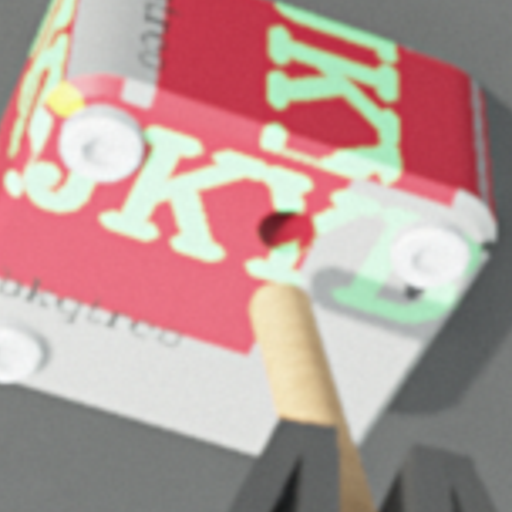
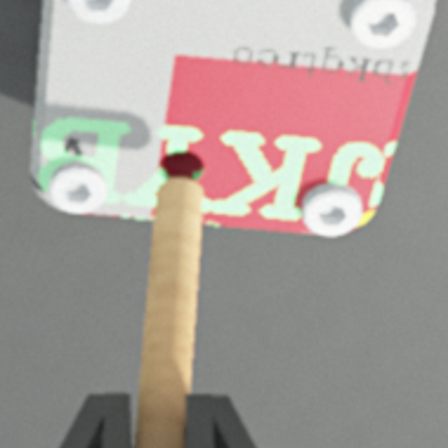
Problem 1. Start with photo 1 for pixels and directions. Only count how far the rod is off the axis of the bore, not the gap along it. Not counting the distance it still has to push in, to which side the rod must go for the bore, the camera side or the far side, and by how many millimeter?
To the camera side, 2.4 mm.
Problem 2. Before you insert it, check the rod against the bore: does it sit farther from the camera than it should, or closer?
Farther
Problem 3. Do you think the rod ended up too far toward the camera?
No
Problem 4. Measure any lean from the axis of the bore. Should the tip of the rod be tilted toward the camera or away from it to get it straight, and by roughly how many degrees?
Toward the camera, 15.8°
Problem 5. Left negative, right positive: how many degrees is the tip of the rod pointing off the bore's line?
-8.6°
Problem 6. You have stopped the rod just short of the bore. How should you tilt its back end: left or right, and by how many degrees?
Left, 8.6°
